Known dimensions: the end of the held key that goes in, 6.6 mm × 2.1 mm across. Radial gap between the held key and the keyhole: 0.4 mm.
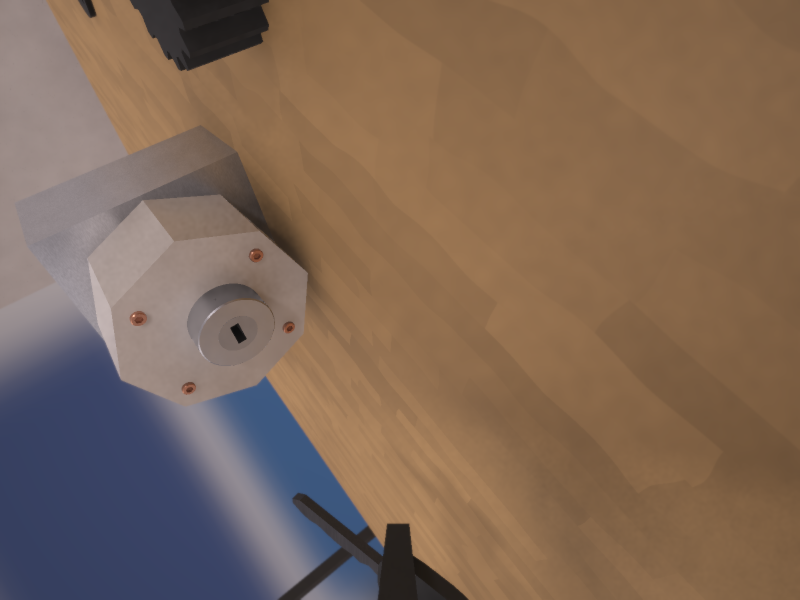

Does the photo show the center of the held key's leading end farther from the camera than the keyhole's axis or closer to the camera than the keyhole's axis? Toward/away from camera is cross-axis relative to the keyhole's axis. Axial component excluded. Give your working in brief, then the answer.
Tip at (295, 497), keyhole at (238, 333)
Gap along the axis ≈ 51.1 mm
Pushed straight in, it lands at (223, 383)
Its miss has a component of 33.4 px farther from the camera
Scale that way ≈ 2.36 px/mm
Offset = 33.4 / 2.36 = 14.2 mm
Answer: Farther

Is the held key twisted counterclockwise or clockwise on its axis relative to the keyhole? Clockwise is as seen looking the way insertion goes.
Clockwise

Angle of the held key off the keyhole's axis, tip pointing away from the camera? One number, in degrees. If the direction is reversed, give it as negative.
-8

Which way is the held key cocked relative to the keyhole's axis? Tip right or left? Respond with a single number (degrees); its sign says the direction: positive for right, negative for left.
-15

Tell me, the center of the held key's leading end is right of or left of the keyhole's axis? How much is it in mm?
Left, 12.4 mm

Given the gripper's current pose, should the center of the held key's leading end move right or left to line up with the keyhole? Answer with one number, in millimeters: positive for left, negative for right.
-12.4
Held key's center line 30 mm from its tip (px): (386, 572)
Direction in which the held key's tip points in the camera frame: [-0.80, -0.40, 0.45]
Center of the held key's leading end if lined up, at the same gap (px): (318, 439)
